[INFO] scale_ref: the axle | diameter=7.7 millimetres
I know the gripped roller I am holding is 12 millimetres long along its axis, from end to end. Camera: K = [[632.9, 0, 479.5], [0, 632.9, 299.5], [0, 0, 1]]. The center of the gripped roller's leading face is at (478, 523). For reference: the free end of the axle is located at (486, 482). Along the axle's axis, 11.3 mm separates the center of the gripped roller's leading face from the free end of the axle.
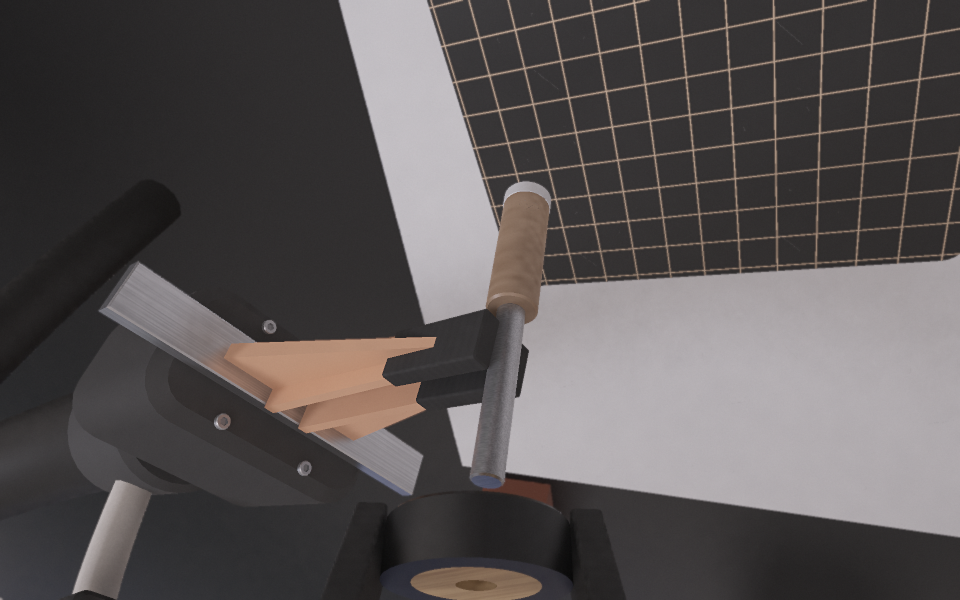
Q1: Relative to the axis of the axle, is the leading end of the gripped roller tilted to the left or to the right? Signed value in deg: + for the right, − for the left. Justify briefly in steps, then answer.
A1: Leading end at (478, 523)
10 mm back along its center line: (476, 575)
If it were straight, that would be at (470, 574)
The difference has a component of 6.0 px to the right
At about 5.2 px/mm, that's 6.0 / 5.2 = 1.2 mm
Its back end leans asin(1.2 / 10) = 7° that way, so its leading end points to the left
=> -7
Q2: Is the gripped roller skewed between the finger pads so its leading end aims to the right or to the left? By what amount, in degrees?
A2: 0°
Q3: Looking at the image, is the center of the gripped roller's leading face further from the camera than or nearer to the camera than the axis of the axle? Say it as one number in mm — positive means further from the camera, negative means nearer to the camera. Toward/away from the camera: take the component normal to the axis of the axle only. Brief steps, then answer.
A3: Leading end at (478, 523), axle at (486, 482)
Gap along the axis ≈ 11.3 mm
Pushed straight on, it lands at (485, 470)
Its miss has a component of 10.9 px nearer to the camera
Scale that way ≈ 1.88 px/mm
Offset = 10.9 / 1.88 = 5.8 mm
=> -5.8
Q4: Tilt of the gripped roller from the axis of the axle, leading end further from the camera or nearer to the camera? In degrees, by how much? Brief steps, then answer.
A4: Leading end at (478, 523)
10 mm back along its center line: (476, 575)
If it were straight, that would be at (470, 574)
The difference has a component of 0.2 px further from the camera
At about 1.48 px/mm, that's 0.2 / 1.48 = 0.1 mm
Its back end leans asin(0.1 / 10) = 1° that way, so its leading end points nearer to the camera
=> 1° nearer
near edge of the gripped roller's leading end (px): (483, 489)
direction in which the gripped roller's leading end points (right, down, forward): [0.03, -0.79, 0.61]
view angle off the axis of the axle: 67°
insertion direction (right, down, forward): [0.14, -0.77, 0.62]
